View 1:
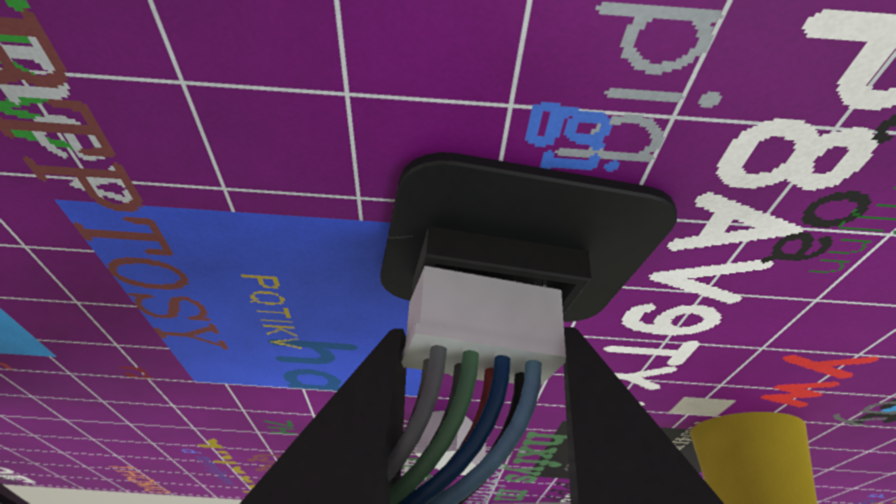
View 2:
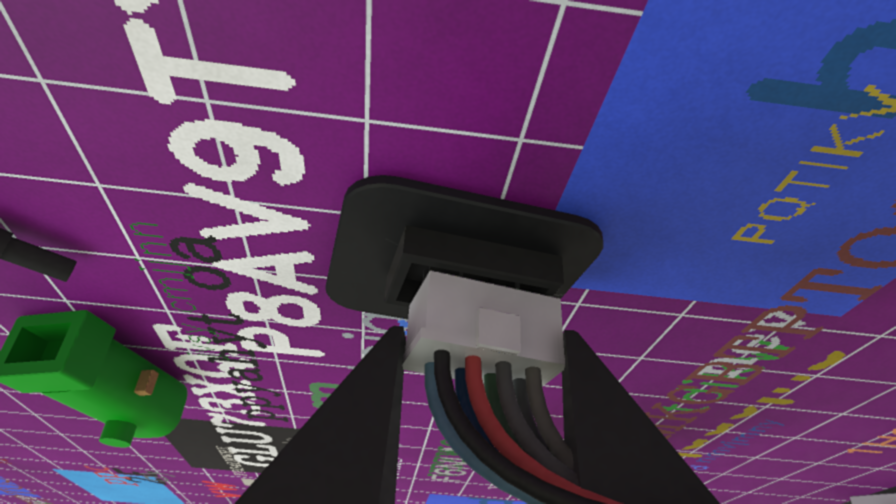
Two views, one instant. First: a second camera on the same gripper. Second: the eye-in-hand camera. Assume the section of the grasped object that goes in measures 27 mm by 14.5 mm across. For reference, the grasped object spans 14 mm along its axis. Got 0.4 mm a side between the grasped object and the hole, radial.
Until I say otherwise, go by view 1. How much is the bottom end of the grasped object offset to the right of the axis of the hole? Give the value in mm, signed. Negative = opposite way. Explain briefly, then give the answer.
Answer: Leading end at [483, 295], hole at [496, 293]
Gap along the axis ≈ 0.9 mm
Pushed straight in, it lands at [483, 291]
Its miss has a component of 13.6 px to the left
Scale that way ≈ 5.01 px/mm
Offset = 13.6 / 5.01 = 2.7 mm
Answer: -2.7

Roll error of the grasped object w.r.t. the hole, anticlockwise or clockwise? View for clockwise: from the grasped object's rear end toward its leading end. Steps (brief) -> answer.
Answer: Across its leading end, its midline runs from [416, 283] to [546, 306]
Matched to the hole, that would run from [416, 285] to [548, 304]
So it's rolled about 3° clockwise
Answer: Clockwise

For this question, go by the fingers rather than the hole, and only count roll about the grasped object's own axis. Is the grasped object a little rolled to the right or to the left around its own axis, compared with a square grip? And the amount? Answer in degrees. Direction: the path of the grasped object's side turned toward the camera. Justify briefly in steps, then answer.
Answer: Across its leading end, its midline runs from [416, 283] to [546, 306]
Square in the fingers, that would run from [416, 296] to [551, 294]
So it's rolled about 21° to the right
Answer: Right, 21 degrees
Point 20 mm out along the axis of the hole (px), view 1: [496, 388]
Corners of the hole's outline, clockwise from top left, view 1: [435, 263], [576, 284], [550, 320], [422, 302]
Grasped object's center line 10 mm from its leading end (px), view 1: [482, 341]
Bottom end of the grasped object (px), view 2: [483, 301]
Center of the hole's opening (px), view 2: [470, 294]
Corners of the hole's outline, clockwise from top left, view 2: [411, 262], [549, 288], [521, 322], [395, 300]
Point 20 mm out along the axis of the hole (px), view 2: [467, 389]
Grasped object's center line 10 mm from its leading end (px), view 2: [482, 346]
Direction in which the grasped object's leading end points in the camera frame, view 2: [0.05, -0.82, 0.56]
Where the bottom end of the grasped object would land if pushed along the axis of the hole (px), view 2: [483, 297]

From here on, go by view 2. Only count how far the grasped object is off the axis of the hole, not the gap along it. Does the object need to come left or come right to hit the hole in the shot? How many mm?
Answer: Left, 2.7 mm

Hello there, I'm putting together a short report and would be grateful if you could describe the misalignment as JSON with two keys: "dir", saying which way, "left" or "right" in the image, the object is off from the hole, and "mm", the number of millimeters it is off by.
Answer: {"dir": "right", "mm": 2.7}
